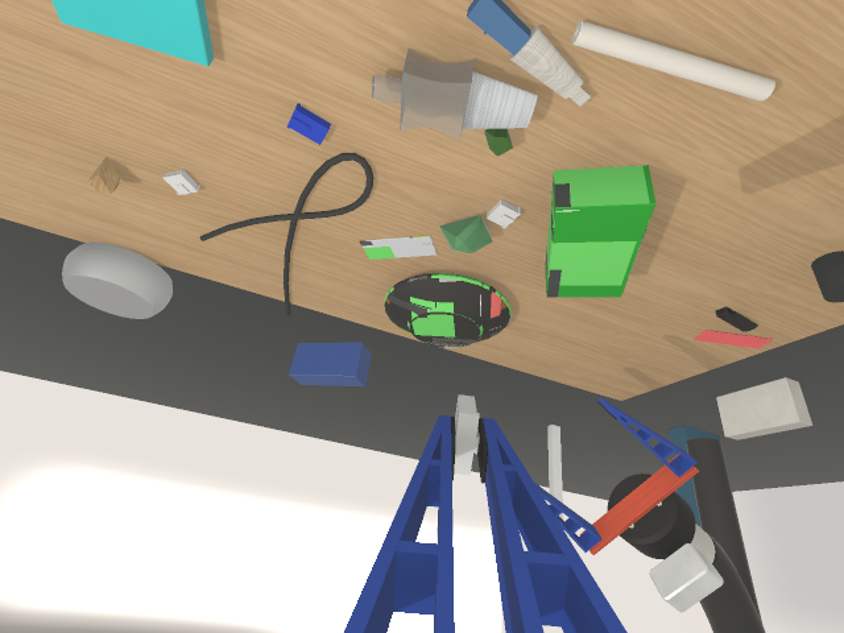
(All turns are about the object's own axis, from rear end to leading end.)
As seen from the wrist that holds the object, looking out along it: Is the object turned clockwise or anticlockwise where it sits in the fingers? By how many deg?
4 deg clockwise

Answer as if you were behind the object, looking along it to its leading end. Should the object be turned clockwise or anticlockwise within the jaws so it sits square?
Anticlockwise

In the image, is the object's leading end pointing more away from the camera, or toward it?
Away
